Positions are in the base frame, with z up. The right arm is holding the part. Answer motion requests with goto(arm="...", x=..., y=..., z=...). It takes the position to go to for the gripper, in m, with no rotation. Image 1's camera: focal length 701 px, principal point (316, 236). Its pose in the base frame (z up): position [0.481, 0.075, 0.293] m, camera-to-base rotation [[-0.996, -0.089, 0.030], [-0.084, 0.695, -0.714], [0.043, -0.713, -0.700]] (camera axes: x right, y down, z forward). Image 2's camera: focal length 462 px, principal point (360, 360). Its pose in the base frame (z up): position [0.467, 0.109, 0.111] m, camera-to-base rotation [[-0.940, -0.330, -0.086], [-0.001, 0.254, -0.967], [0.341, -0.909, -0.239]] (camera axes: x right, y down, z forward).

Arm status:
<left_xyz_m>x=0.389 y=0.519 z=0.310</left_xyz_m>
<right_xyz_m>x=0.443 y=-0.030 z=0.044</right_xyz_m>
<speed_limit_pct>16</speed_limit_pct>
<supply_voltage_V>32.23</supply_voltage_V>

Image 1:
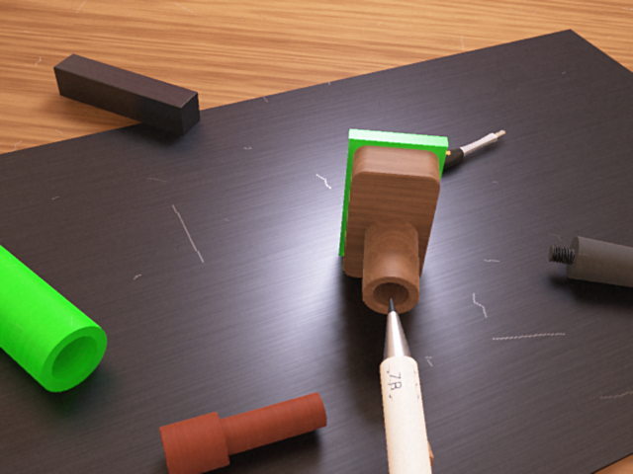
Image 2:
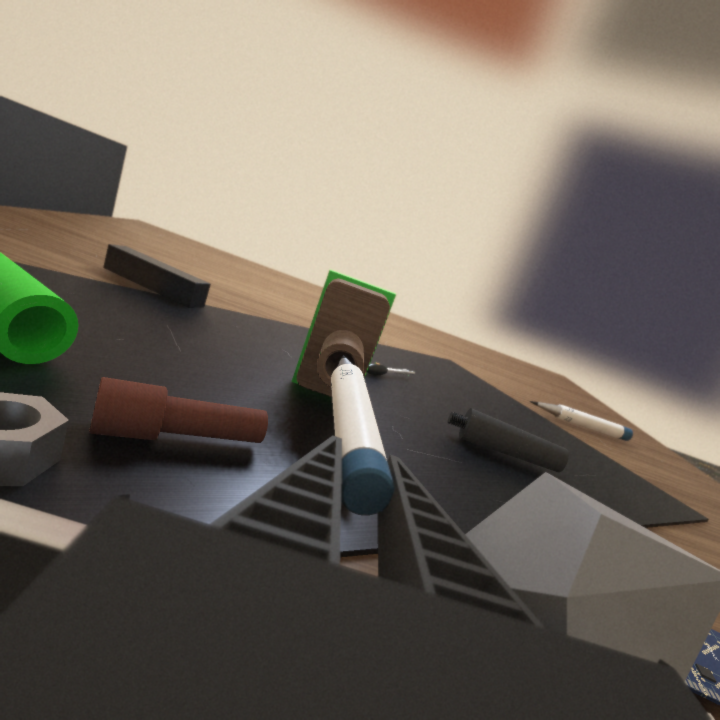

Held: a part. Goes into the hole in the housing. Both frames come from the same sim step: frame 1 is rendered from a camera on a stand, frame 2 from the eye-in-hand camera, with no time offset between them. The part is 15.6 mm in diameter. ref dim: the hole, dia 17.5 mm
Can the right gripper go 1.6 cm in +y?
goto(arm="right", x=0.443, y=-0.014, z=0.044)
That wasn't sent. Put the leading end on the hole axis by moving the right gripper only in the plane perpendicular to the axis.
goto(arm="right", x=0.442, y=-0.030, z=0.036)
